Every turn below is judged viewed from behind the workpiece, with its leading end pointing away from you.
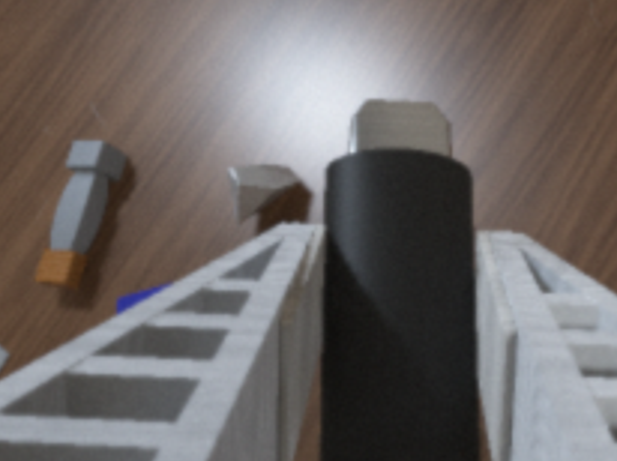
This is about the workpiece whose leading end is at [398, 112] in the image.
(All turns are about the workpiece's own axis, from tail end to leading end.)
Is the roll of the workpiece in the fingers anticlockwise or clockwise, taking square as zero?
clockwise
